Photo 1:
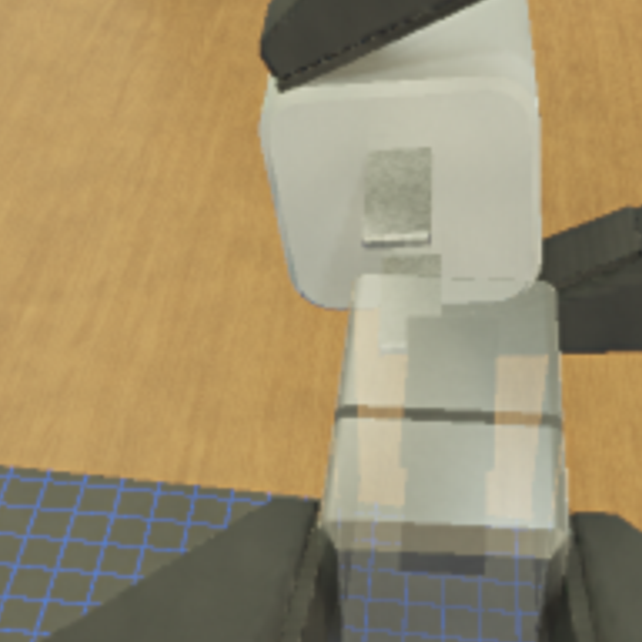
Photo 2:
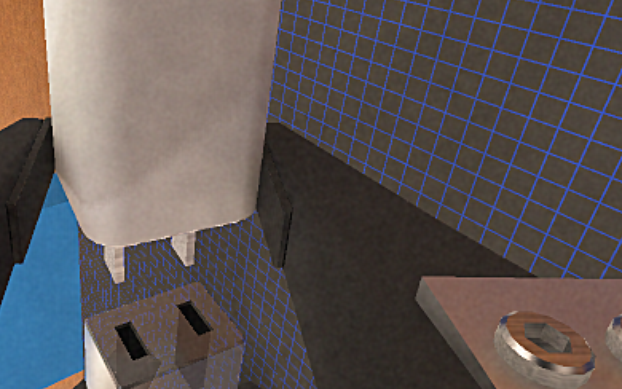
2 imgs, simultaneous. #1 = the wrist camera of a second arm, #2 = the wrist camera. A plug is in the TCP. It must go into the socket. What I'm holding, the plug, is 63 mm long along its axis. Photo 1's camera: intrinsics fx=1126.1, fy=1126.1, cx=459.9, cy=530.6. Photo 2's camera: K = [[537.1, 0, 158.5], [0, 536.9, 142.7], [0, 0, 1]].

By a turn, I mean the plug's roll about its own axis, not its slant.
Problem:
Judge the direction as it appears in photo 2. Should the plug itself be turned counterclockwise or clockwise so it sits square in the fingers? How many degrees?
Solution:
clockwise, 21°
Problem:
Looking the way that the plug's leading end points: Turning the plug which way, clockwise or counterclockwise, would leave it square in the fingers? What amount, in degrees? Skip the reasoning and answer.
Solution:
clockwise, 21°
